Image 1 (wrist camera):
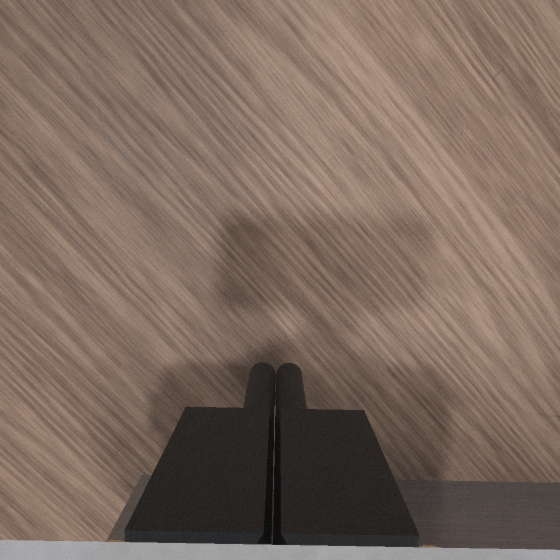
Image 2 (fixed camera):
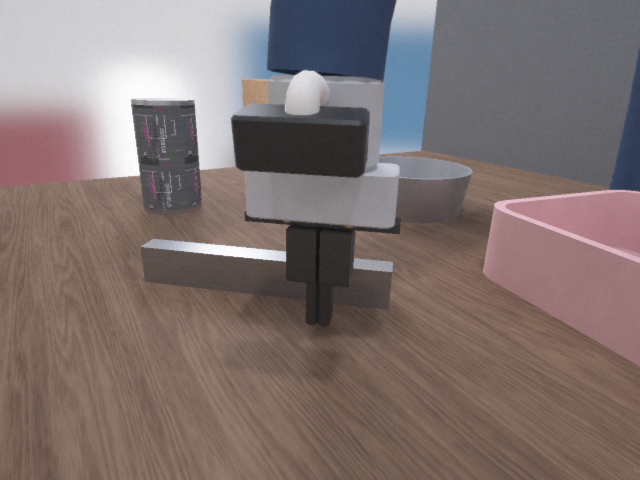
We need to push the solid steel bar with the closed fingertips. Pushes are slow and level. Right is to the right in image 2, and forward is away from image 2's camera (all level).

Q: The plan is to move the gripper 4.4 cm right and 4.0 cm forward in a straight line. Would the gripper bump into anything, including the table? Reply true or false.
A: true
